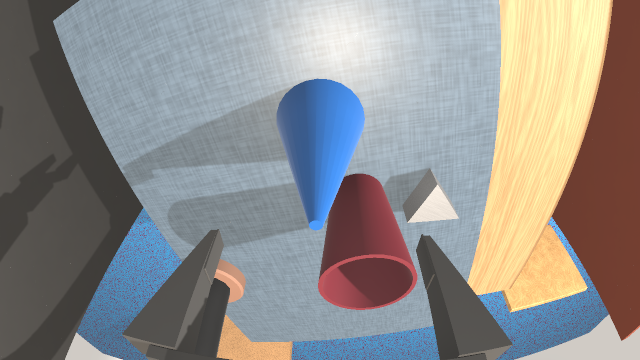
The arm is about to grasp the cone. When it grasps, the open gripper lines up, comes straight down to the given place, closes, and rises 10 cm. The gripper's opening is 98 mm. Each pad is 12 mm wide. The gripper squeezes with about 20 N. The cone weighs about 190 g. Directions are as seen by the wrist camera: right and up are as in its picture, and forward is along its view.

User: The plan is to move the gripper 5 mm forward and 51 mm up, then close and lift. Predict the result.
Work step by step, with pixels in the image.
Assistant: Open fingertips: (224, 136) and (416, 141)
Their height above the table: 104 mm
Way in: clear.
Between the pads: nothing. They close 25 mm to the side of it.
Answer: The fingers miss it, and close on air.
